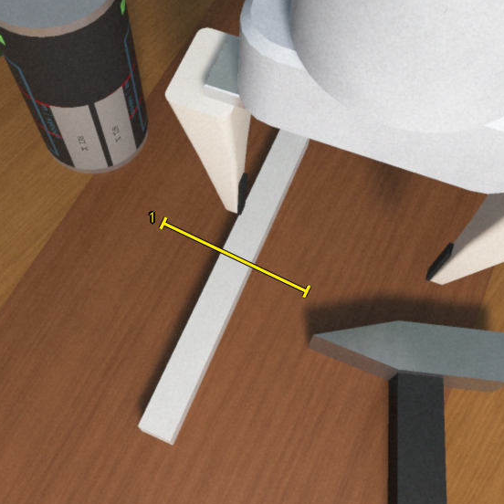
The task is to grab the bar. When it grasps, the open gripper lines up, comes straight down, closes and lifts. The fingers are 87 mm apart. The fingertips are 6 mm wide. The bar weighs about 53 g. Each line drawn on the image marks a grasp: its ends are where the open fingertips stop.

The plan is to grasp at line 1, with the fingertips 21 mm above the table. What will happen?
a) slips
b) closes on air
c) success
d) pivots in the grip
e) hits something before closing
b
